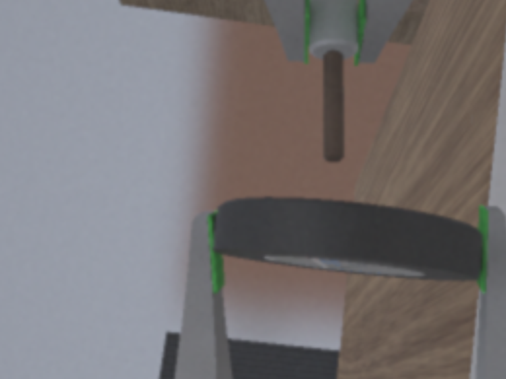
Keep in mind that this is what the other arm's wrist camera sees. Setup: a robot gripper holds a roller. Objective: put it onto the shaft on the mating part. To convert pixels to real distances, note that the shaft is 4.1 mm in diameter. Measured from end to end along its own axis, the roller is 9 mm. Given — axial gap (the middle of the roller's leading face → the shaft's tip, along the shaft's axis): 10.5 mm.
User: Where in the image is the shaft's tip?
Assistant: (333, 160)

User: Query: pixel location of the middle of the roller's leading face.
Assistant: (349, 221)

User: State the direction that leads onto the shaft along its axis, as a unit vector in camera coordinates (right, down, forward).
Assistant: [0.00, -1.00, 0.06]

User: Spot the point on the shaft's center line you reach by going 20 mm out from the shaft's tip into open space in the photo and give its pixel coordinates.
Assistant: (333, 263)

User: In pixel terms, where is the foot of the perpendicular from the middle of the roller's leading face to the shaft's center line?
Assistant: (333, 214)

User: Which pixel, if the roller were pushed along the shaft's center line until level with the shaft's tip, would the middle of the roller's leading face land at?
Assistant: (348, 172)

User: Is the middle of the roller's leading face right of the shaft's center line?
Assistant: yes

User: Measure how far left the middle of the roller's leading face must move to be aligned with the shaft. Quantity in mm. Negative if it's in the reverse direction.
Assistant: 3.1

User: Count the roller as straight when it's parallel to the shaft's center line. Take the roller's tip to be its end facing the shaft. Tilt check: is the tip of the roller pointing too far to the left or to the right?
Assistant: right

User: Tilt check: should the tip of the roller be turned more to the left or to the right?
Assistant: left

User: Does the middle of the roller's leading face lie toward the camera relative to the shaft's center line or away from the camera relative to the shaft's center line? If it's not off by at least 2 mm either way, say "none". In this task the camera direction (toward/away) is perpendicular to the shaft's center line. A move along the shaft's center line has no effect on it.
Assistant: away
